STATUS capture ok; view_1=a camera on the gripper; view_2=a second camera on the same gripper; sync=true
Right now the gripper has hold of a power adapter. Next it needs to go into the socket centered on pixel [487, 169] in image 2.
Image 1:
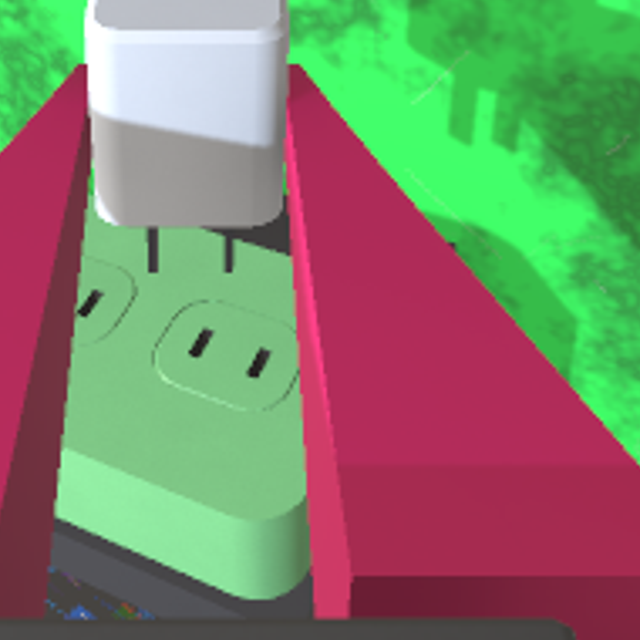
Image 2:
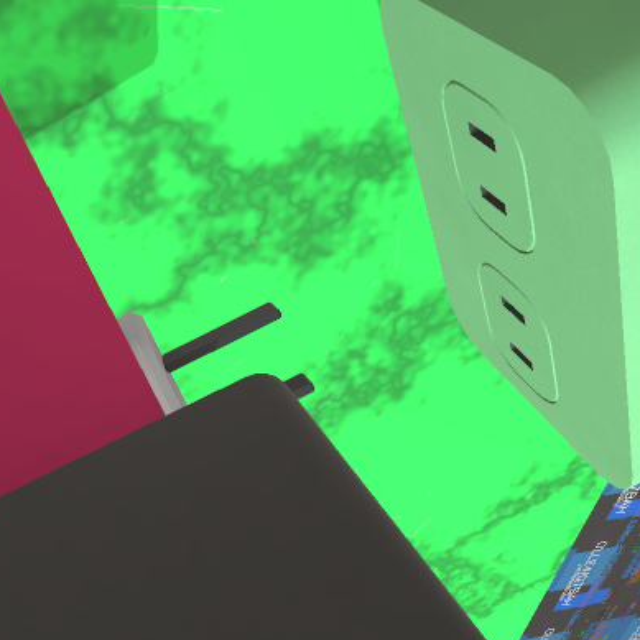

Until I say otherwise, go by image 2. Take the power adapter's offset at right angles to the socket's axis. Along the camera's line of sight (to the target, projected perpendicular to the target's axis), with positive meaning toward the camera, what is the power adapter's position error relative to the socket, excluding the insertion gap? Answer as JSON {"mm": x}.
{"mm": 13.8}

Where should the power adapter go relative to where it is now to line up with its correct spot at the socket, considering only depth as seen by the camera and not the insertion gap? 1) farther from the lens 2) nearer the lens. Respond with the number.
1

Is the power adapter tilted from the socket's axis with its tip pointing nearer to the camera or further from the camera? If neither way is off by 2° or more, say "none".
none

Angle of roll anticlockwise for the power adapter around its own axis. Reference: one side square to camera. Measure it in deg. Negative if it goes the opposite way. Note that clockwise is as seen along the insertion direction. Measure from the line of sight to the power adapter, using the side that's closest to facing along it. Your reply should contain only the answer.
-17

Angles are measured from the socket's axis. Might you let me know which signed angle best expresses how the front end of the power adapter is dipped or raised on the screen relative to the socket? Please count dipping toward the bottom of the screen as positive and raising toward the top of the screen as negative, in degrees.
+3°

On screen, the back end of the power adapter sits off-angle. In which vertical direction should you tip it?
Down

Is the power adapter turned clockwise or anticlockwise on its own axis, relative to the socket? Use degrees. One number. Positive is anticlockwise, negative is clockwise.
26

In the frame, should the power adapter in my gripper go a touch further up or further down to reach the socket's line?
up

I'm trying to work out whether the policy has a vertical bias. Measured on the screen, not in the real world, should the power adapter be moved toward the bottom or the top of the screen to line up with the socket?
Top
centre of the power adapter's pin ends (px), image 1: (191, 261)
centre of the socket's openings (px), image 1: (229, 352)
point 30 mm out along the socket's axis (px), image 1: (224, 242)
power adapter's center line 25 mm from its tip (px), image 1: (189, 145)
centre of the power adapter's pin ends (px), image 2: (293, 345)
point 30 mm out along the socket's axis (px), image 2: (319, 263)
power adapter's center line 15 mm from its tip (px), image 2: (204, 388)
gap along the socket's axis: 0.0414 m
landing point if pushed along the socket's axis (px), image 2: (548, 205)
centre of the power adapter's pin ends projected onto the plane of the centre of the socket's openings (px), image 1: (202, 421)

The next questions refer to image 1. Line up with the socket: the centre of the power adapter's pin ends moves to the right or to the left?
right

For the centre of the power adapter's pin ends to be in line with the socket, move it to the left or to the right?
right
